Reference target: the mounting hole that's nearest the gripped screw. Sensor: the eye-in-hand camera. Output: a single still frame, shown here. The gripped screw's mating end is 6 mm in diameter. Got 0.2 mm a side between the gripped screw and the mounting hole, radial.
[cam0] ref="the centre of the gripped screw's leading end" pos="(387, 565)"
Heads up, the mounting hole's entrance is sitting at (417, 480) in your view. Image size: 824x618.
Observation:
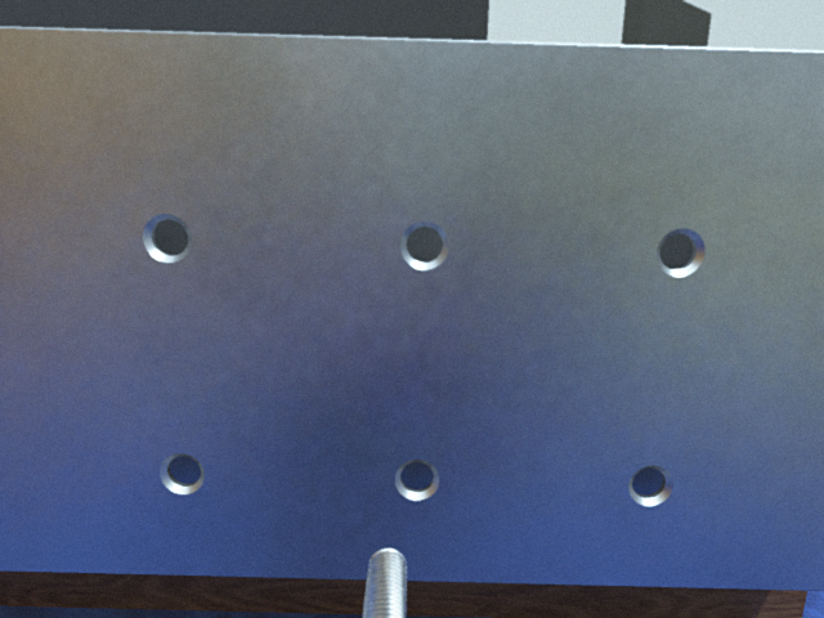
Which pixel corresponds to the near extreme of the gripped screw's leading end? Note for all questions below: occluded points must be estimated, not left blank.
(388, 547)

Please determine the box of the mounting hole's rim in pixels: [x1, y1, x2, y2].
[400, 464, 433, 495]

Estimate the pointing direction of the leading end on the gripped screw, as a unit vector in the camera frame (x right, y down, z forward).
[0.00, -0.15, 0.99]

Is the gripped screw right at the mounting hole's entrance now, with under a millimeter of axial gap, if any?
no

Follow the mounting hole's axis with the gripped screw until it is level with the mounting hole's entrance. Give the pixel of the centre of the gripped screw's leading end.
(392, 488)

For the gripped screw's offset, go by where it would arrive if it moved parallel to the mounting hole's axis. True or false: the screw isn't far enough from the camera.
False

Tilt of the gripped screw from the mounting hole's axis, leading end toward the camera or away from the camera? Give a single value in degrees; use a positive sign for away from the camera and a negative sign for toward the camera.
3.6

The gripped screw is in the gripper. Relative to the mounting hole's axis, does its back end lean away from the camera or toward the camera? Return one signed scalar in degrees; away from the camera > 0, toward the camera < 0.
-3.6
